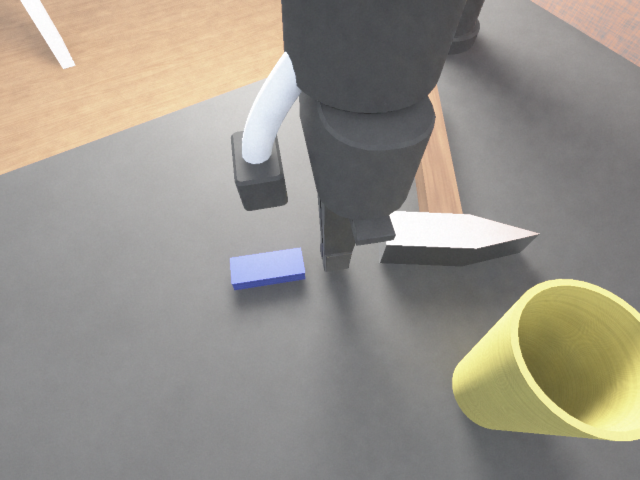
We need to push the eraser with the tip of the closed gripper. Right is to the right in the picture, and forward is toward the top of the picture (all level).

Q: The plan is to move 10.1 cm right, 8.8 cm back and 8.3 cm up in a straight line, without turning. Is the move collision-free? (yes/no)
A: no
